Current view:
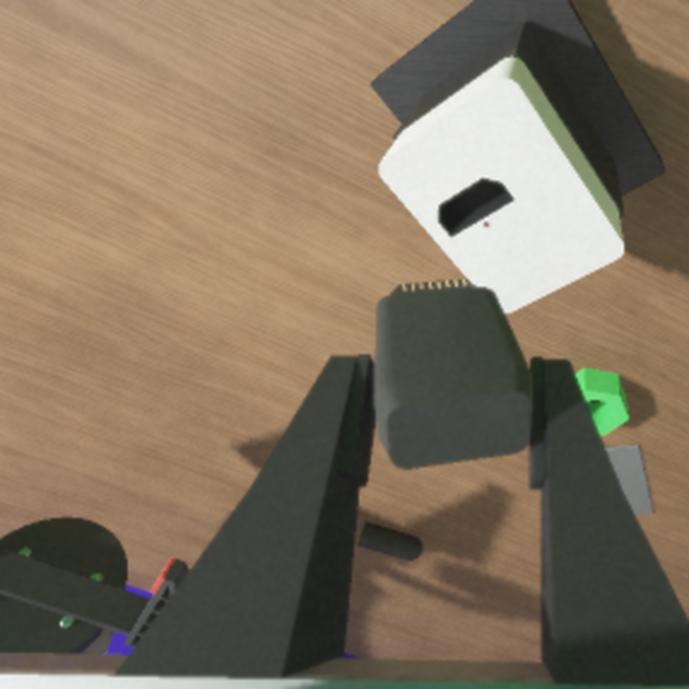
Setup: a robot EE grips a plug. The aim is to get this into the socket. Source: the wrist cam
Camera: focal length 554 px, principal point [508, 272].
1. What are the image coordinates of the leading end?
[434, 298]
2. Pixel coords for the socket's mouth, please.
[471, 205]
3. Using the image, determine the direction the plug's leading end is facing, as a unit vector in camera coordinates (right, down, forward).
[-0.20, -0.38, 0.90]
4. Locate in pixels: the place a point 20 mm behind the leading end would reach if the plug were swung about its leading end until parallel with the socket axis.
[414, 360]
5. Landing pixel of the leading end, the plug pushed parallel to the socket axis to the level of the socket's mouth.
[465, 205]
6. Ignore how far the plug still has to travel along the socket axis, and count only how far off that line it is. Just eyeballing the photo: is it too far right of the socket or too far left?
It's too far left.
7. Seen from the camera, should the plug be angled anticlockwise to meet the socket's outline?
Yes
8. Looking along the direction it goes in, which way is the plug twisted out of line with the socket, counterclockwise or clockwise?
It's twisted 35.7° clockwise out of line.
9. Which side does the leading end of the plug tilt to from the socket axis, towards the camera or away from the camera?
away
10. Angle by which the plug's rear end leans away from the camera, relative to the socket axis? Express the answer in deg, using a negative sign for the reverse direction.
-16.0
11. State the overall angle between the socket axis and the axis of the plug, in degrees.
20.2
